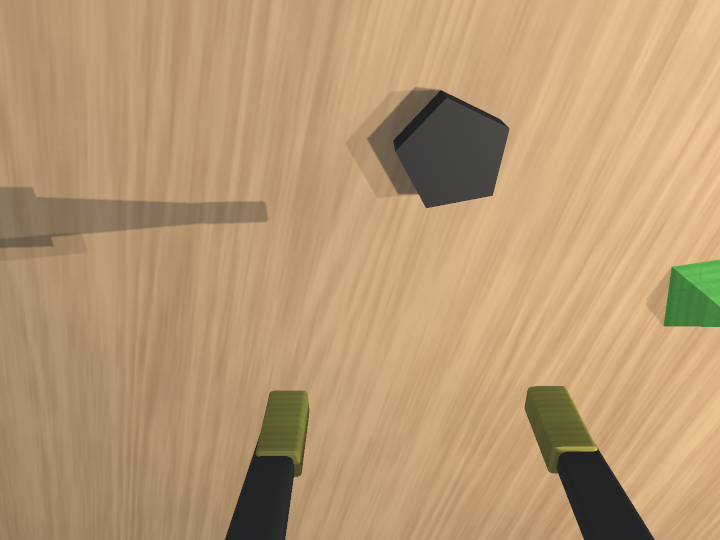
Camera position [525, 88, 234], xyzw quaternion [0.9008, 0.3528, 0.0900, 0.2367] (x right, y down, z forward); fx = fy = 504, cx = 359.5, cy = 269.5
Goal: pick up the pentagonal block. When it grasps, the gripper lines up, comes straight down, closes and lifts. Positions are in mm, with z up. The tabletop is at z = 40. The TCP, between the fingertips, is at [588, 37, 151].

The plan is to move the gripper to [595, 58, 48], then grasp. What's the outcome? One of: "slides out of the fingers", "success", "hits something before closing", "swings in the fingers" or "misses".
success
